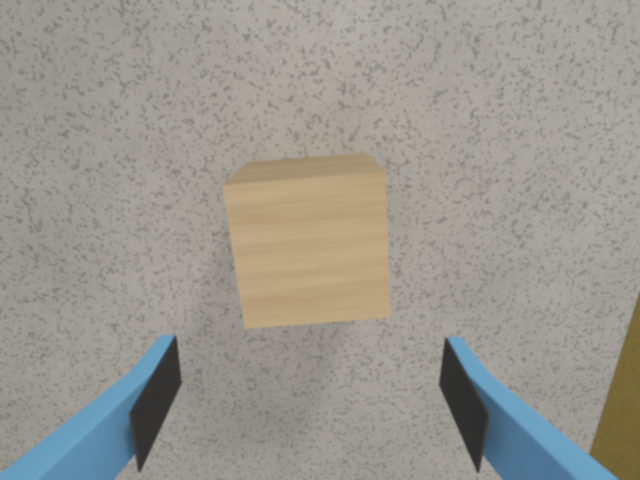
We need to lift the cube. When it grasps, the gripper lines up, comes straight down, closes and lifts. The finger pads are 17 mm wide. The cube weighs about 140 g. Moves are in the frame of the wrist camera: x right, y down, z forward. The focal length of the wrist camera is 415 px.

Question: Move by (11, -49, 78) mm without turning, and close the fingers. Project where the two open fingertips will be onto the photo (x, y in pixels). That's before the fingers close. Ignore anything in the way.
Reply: (256, 213) and (418, 215)

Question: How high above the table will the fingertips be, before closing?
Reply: 17 mm

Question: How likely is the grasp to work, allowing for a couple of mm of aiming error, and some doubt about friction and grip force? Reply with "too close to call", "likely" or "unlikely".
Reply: unlikely

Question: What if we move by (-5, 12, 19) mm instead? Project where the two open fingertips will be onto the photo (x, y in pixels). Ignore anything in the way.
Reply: (183, 377) and (411, 378)

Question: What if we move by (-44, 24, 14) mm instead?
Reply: (62, 418) and (299, 419)

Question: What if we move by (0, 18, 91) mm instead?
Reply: (238, 344) and (391, 345)

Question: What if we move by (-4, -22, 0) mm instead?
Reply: (166, 286) and (428, 288)

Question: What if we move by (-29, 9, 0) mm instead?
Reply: (84, 390) and (347, 392)

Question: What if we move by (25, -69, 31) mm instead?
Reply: (274, 152) and (484, 155)

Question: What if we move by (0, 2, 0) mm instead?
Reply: (179, 367) and (441, 369)

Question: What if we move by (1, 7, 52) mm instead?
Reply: (222, 339) and (407, 341)
